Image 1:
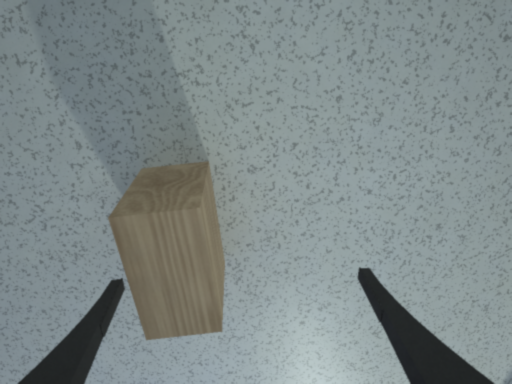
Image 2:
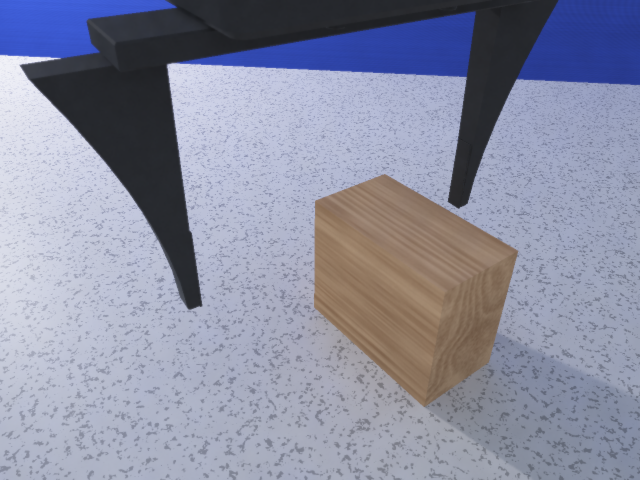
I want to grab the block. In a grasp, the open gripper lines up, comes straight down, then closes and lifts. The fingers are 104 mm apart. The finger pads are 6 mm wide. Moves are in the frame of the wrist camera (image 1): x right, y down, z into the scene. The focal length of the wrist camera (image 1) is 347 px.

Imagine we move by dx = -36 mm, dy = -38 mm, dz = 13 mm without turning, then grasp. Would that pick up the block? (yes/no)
yes

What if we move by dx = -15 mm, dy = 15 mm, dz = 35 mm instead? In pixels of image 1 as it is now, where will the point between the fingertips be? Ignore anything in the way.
(218, 289)

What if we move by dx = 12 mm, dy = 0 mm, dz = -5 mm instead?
(270, 280)

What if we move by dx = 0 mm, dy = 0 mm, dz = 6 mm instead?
(243, 274)

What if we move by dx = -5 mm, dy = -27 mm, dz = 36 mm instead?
(236, 212)

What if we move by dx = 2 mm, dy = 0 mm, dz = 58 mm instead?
(249, 254)

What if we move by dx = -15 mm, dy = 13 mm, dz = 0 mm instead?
(208, 307)
